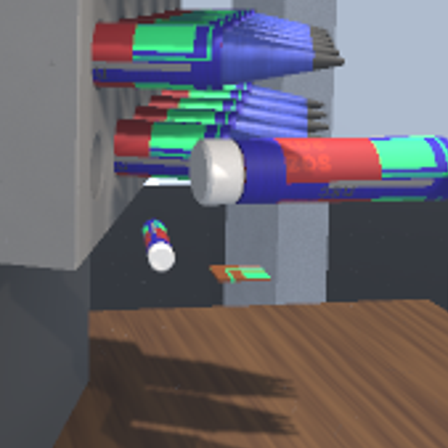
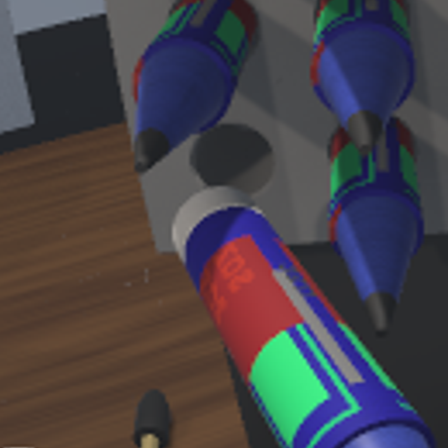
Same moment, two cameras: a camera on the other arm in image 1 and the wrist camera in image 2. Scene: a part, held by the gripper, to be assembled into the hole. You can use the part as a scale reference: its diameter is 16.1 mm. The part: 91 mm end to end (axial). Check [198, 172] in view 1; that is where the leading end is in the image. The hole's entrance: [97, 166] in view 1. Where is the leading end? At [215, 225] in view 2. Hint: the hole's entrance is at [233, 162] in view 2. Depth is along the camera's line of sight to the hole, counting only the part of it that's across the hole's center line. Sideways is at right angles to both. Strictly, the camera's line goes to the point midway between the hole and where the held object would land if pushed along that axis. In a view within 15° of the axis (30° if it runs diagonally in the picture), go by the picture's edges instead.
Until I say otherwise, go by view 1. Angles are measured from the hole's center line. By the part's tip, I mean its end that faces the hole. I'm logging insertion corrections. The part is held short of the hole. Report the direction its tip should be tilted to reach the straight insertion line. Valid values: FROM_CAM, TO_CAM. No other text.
FROM_CAM
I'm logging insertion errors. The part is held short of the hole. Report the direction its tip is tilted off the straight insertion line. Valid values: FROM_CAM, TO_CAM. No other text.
TO_CAM
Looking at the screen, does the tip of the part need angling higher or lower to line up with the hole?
Higher
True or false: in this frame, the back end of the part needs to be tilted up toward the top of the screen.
False
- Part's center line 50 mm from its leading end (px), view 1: [389, 168]
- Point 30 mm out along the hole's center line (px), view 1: [218, 174]
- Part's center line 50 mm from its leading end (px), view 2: [326, 399]
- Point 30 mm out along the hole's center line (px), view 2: [211, 241]
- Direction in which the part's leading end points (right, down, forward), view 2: [-0.49, -0.40, 0.78]
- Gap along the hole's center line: 25.1 mm
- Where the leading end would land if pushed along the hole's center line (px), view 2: [233, 161]
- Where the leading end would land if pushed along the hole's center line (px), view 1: [97, 165]
